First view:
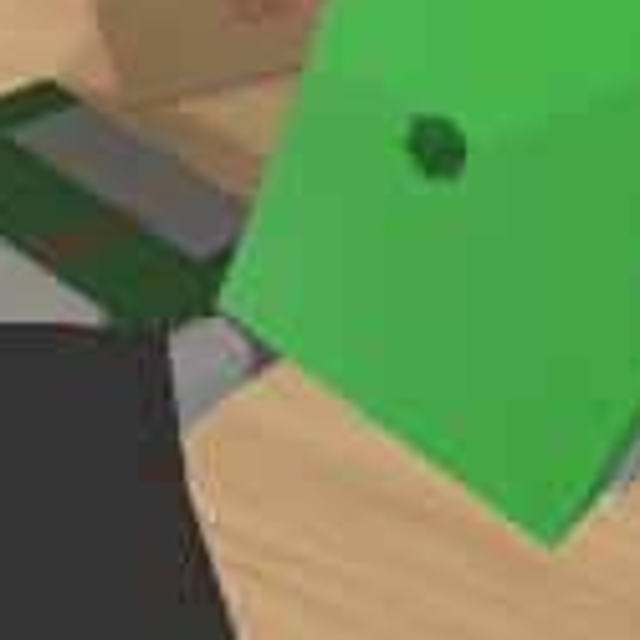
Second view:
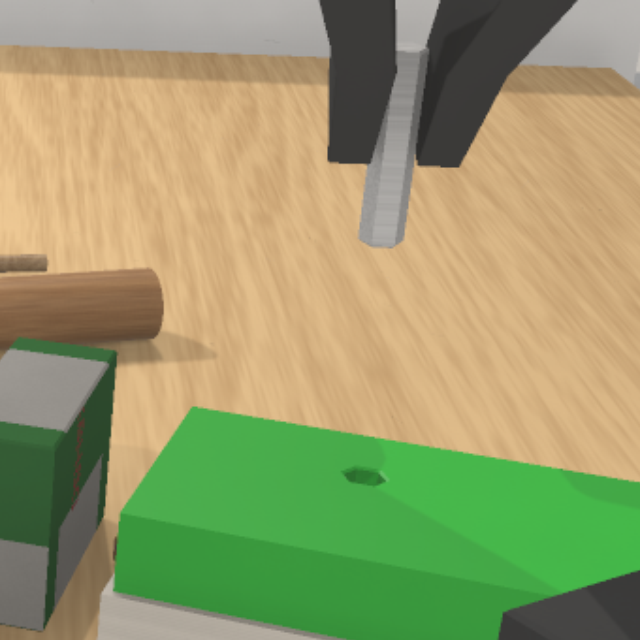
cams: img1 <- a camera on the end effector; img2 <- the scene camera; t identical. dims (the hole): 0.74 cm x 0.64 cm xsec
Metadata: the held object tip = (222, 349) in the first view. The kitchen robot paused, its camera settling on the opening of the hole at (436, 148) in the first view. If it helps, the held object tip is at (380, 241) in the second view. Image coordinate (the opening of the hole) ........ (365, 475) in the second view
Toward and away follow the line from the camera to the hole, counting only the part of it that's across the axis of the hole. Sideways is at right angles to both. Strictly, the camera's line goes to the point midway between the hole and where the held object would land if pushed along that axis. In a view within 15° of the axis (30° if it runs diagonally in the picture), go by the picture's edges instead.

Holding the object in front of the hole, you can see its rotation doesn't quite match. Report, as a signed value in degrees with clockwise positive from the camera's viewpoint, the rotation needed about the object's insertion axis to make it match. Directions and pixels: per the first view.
+15.3 degrees
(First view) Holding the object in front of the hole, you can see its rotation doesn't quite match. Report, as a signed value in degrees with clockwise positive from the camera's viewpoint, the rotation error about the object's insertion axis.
-15.3 degrees
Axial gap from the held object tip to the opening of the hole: 42 mm
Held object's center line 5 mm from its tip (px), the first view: (188, 374)
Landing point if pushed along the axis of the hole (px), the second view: (345, 483)
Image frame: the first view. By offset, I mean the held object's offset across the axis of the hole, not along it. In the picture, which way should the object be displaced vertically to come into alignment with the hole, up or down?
Up
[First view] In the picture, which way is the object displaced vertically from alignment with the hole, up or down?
Down
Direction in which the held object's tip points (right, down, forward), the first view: [0.62, -0.25, 0.74]
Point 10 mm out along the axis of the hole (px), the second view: (373, 421)
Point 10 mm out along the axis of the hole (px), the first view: (386, 178)
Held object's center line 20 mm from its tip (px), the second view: (396, 117)
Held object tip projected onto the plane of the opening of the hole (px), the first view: (463, 190)
